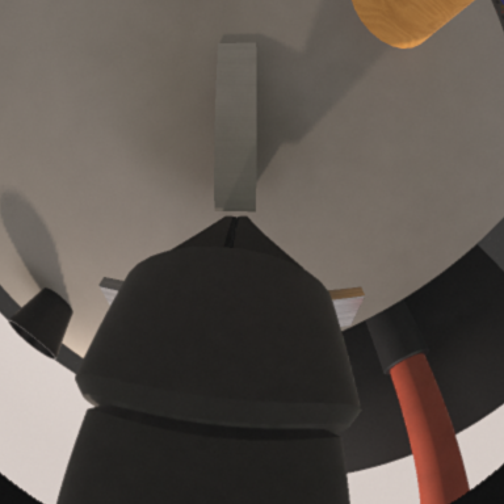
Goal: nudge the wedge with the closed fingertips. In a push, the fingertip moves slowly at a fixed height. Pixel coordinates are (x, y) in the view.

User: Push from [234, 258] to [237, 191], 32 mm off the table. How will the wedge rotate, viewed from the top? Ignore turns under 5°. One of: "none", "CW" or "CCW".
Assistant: none
